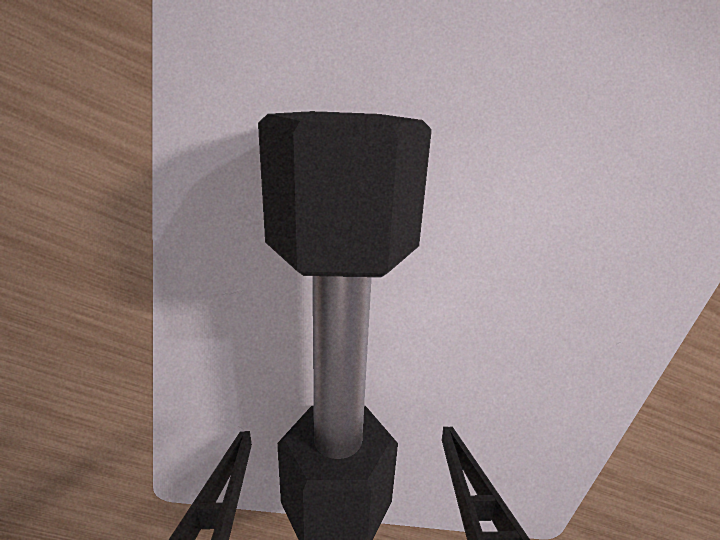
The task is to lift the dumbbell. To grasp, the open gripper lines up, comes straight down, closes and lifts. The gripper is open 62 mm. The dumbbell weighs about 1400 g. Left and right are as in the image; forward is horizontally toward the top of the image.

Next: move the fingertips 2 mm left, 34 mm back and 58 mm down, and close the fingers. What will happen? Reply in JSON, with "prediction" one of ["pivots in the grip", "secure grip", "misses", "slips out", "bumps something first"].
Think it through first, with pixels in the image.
Open fingertips: (279, 395) and (406, 393)
Their height above the table: 19 mm
Way in: clear.
The fingers overlap it by 19 mm from their tips.
Width at the pads: 23 mm
Once gripped, the pads press on it head-on.
Weight: about 1400 g
Center of mass: (340, 355), 28 mm horizontally from the middle of where it's gripped
That's more twist than the pads can resist.
Answer: {"prediction": "pivots in the grip"}
